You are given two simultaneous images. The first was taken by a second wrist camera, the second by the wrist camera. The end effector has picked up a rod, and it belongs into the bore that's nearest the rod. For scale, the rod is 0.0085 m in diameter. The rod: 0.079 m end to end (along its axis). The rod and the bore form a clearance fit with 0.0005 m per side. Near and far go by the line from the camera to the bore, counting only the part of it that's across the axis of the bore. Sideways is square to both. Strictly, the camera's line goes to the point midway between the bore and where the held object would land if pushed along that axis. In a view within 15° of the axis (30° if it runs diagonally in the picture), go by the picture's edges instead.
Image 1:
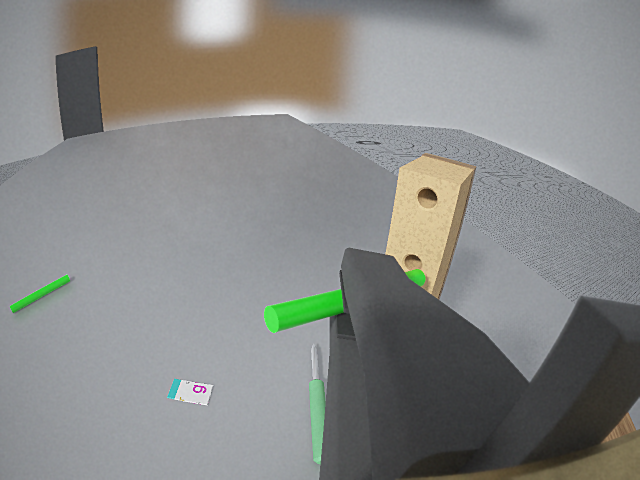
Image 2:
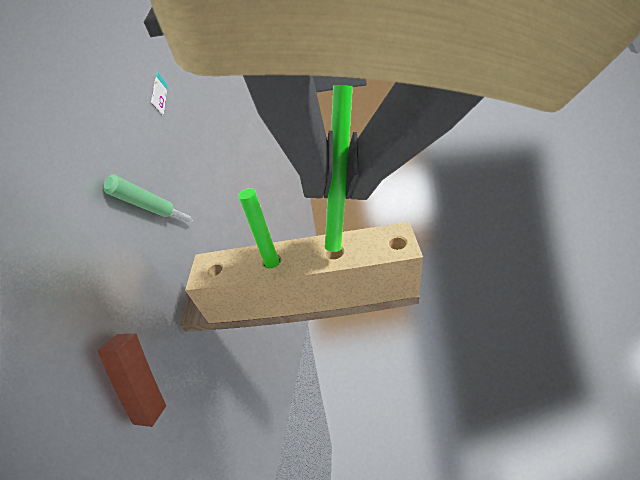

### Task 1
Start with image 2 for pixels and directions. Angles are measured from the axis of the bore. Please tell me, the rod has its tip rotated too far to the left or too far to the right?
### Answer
Too far to the left.

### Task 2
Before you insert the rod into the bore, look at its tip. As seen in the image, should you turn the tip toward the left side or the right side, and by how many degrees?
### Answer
The right side, 13 degrees

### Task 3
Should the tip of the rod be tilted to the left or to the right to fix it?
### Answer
The tip should be tilted to the right.

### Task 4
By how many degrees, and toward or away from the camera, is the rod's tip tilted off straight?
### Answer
17 degrees, toward the camera.

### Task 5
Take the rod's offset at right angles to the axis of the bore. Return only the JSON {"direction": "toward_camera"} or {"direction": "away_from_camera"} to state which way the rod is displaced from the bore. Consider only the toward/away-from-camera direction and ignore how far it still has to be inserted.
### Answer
{"direction": "toward_camera"}

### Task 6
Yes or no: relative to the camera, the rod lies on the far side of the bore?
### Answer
No

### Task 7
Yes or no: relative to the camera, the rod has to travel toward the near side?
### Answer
No
